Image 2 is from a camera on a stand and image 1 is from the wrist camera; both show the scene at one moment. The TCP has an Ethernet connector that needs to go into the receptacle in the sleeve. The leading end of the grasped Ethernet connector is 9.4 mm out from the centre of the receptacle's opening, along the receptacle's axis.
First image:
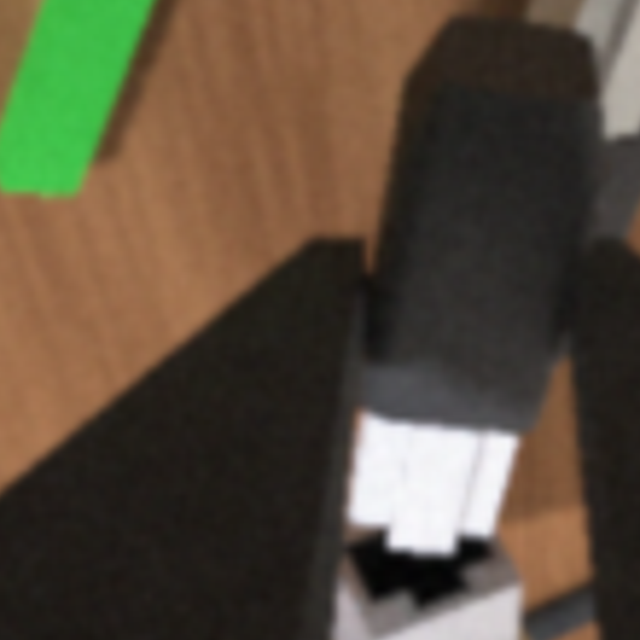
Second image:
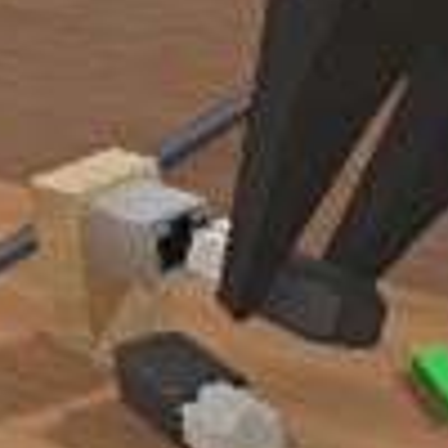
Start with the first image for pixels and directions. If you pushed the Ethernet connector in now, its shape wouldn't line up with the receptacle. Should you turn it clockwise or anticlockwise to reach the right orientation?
Turn it anticlockwise.

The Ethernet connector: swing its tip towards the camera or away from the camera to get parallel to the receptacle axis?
Away

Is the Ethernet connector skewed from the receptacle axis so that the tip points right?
No

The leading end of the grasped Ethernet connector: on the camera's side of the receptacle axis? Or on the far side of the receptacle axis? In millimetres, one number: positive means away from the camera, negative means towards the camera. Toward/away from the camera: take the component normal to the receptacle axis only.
-1
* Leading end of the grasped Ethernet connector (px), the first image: x=420, y=498
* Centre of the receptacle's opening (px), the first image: x=418, y=551
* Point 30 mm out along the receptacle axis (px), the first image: x=411, y=332
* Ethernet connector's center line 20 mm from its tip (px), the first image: x=457, y=333
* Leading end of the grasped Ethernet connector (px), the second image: x=217, y=251
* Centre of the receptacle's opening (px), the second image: x=183, y=246
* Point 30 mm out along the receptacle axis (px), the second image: x=296, y=281
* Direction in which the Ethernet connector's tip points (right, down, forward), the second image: [-0.56, -0.25, 0.79]
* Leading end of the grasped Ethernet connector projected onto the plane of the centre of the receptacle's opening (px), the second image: x=182, y=241
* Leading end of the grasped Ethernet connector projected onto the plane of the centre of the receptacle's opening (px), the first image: x=422, y=559
